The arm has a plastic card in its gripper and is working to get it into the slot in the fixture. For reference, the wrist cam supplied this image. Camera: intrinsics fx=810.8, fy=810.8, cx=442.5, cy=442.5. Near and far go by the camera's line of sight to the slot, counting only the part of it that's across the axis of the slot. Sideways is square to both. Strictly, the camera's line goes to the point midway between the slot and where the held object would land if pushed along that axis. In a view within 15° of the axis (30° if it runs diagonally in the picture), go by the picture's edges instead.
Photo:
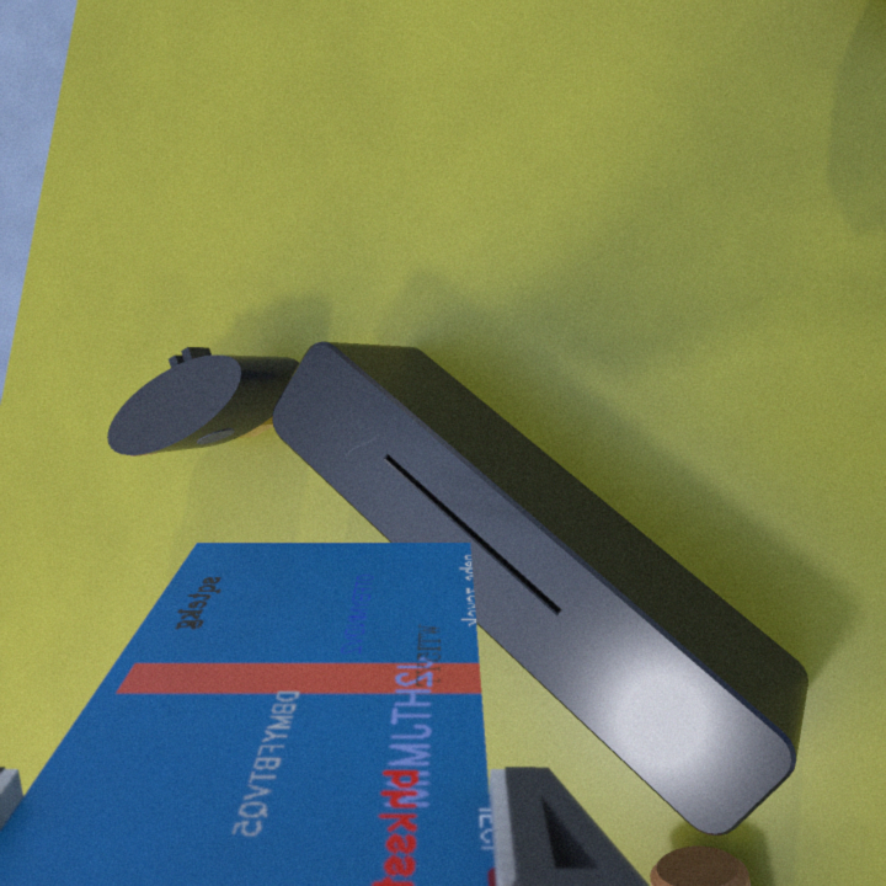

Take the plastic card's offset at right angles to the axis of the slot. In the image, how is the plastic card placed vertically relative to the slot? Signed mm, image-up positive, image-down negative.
+7.1 mm

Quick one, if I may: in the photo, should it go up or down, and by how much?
Down, 7.1 mm

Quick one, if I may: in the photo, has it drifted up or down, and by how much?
Up, 7.1 mm

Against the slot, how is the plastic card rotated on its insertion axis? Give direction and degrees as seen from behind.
Anticlockwise 33°

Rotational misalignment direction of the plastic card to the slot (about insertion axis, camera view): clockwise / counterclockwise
counterclockwise

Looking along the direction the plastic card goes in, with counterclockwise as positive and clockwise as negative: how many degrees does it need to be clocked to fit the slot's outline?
-33°

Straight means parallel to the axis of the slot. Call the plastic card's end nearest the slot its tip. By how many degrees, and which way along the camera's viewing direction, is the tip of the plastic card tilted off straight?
20° away from the camera

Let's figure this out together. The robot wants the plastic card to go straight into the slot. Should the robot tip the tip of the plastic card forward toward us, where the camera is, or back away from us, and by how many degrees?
Forward toward us, 20 degrees.

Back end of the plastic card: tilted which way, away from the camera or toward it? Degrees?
Toward the camera, 20°

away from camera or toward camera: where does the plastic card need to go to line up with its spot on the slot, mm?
toward camera, 10.6 mm

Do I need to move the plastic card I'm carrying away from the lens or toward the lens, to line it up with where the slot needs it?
I need to move it toward the lens.

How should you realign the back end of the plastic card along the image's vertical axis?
Tilt it up
